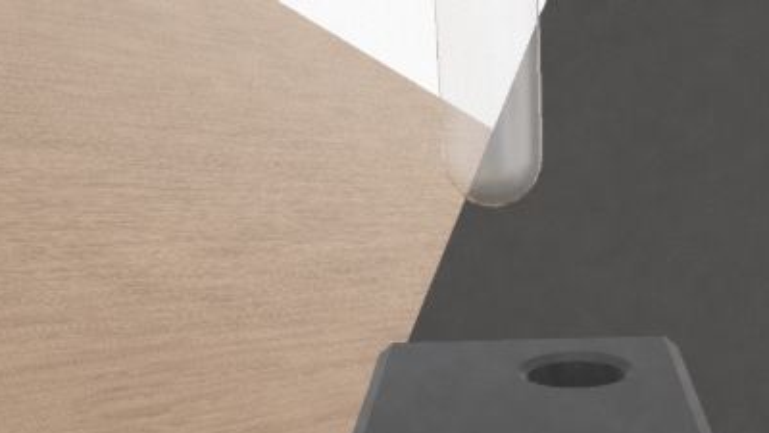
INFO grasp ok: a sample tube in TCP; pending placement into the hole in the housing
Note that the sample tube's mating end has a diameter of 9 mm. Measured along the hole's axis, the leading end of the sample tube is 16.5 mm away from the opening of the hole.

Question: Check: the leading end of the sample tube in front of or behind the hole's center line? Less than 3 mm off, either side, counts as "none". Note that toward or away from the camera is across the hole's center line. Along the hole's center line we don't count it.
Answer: none
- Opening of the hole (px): [575, 368]
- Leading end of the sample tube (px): [494, 204]
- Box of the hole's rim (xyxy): [526, 353, 625, 385]
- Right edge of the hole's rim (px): [625, 367]
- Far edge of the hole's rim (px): [574, 353]
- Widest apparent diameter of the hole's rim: 100 px
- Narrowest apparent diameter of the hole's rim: 31 px
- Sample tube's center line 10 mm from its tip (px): [489, 88]
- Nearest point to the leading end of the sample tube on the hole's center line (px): [573, 198]
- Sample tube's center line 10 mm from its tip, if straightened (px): [489, 88]
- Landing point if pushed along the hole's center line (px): [500, 378]
